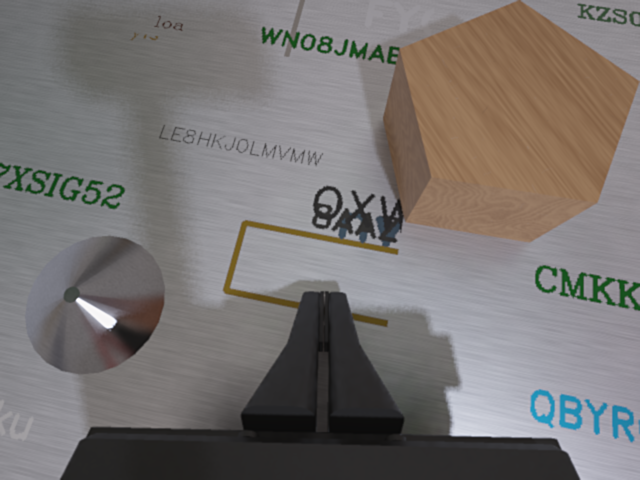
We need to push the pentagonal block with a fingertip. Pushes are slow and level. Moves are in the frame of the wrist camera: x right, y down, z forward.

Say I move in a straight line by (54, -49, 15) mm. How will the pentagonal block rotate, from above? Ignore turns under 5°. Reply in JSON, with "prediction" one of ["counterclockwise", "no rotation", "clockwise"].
{"prediction": "no rotation"}

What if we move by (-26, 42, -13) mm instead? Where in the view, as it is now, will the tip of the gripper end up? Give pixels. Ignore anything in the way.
(250, 423)
